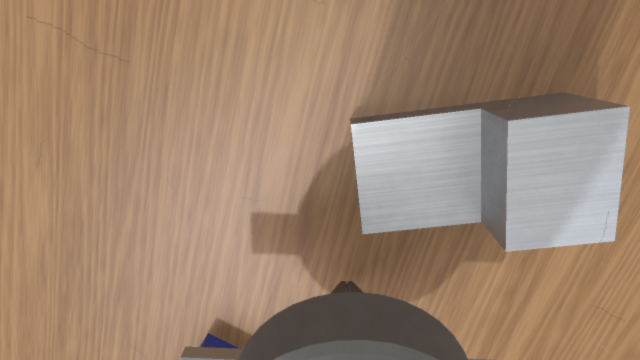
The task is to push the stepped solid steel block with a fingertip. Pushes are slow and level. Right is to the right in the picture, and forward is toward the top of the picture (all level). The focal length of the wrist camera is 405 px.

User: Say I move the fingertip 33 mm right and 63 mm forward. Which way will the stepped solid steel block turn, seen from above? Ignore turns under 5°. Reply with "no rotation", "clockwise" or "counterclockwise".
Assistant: clockwise
